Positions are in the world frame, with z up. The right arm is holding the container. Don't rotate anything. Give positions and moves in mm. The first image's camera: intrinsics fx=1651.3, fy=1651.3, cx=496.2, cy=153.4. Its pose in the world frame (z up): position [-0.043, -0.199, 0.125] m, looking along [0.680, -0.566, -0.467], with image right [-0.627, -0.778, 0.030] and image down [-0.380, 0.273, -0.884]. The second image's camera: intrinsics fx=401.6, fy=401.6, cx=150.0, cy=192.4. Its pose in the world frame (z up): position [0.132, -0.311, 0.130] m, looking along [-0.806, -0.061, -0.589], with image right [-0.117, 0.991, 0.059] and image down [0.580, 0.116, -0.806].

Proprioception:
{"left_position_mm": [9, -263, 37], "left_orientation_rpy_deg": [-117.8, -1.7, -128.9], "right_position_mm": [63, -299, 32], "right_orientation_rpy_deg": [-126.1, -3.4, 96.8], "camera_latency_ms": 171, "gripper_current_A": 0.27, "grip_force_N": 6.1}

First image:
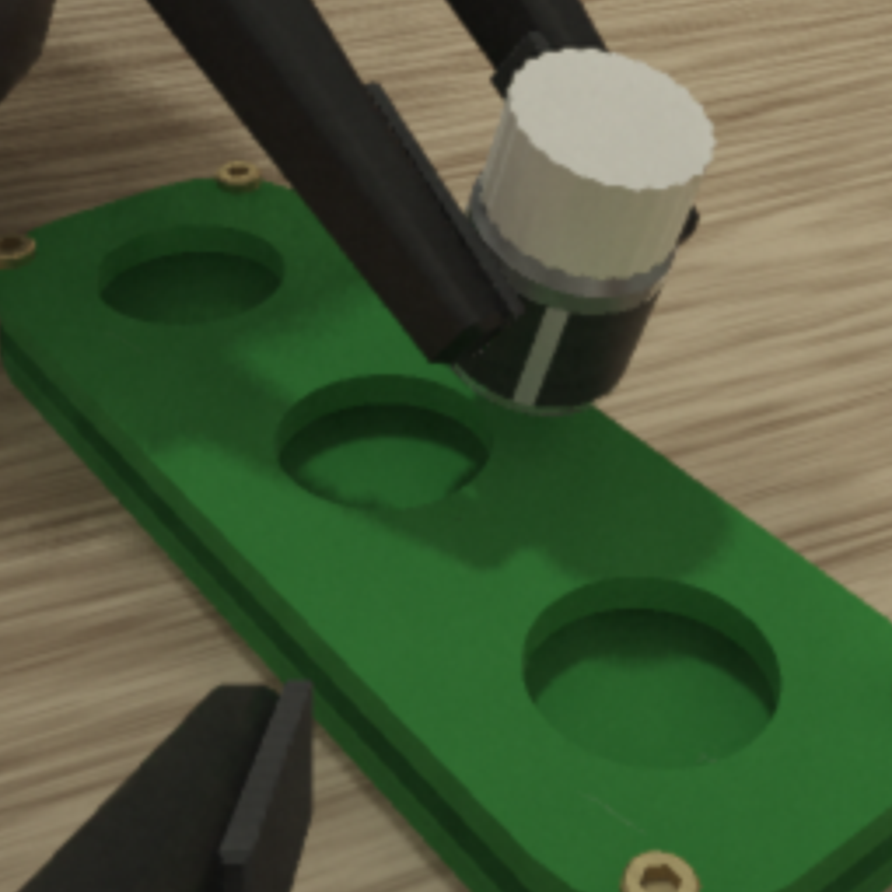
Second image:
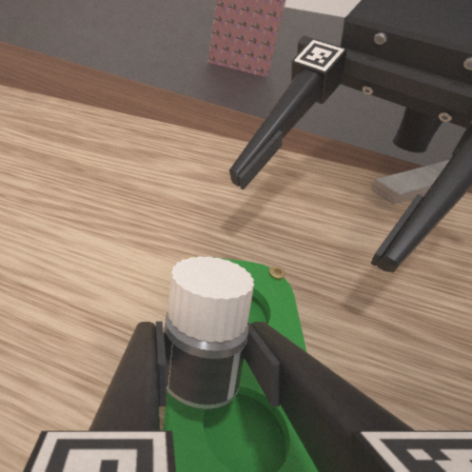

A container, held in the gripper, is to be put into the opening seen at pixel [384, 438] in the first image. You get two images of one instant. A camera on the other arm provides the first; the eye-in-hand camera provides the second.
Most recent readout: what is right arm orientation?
[-126.1, -3.4, 96.8]
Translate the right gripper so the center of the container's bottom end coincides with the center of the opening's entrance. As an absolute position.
[69, -284, 23]
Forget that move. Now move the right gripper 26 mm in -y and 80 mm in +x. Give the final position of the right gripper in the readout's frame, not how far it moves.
[143, -325, 32]
